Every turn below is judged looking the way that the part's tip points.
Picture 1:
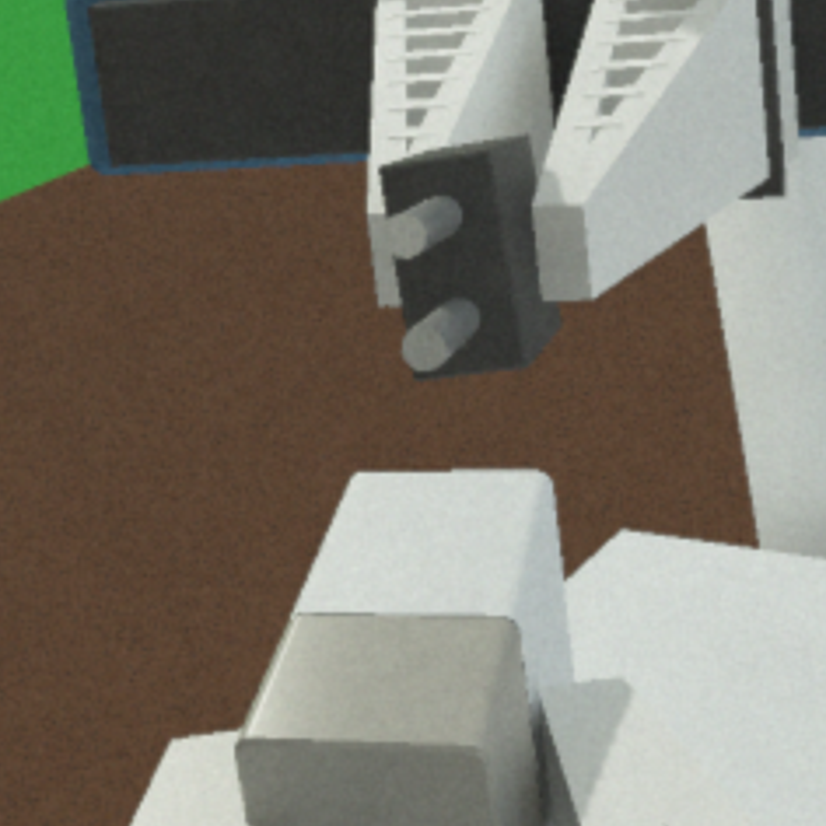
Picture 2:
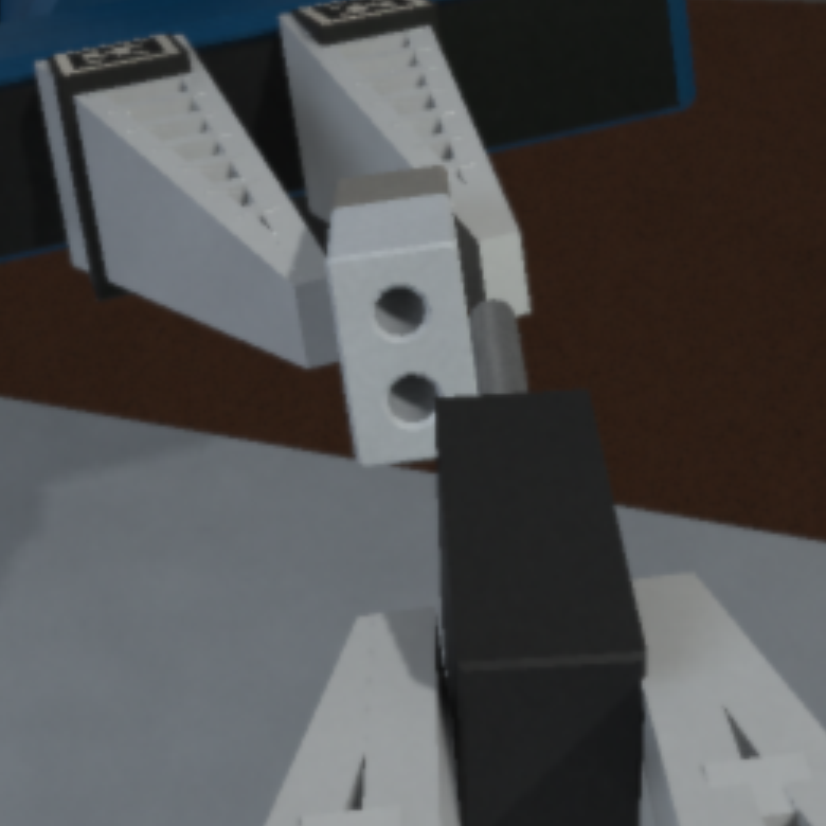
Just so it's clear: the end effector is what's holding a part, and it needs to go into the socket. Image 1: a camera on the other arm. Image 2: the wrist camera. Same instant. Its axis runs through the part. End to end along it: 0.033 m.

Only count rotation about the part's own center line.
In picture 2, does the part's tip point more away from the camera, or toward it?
Away
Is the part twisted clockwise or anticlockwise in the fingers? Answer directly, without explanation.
Clockwise
